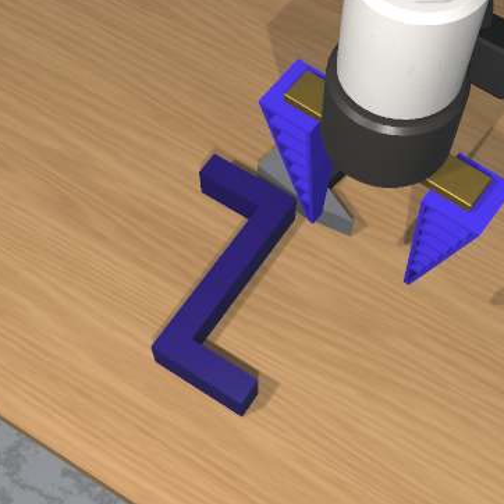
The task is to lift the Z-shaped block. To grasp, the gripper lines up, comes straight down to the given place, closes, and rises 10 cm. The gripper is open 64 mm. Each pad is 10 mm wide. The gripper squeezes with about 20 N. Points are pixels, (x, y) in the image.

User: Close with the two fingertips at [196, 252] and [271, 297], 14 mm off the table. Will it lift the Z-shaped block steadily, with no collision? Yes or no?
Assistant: Yes
